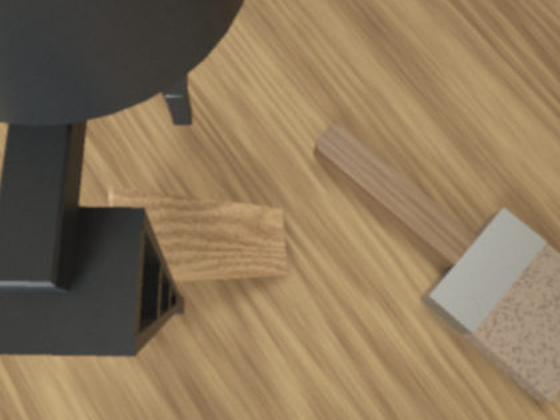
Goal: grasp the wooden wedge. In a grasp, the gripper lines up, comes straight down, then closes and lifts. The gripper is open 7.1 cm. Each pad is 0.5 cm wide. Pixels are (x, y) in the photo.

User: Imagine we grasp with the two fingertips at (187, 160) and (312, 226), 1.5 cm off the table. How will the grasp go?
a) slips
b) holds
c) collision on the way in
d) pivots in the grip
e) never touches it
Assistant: e
